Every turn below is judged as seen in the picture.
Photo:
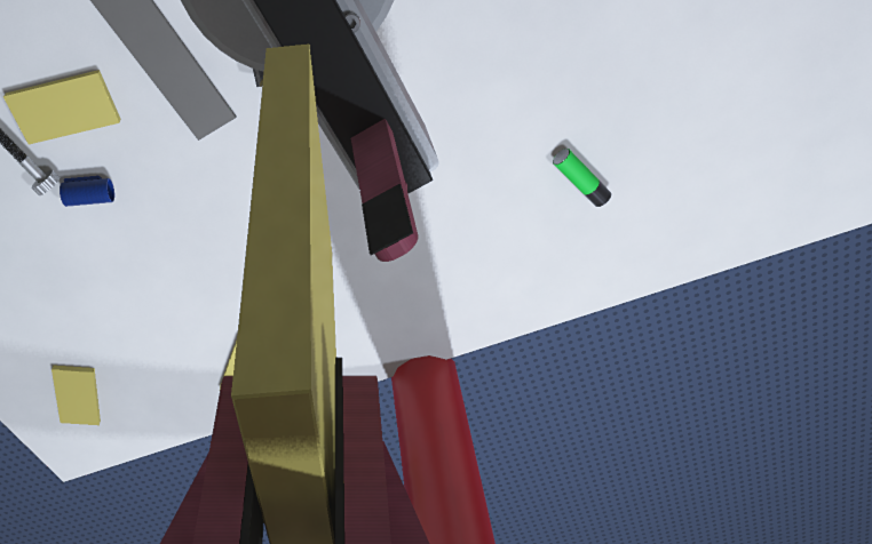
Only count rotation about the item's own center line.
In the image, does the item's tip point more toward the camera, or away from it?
Away
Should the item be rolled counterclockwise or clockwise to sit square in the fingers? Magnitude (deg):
Clockwise, 5°
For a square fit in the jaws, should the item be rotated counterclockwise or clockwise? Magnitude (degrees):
Clockwise, 5°
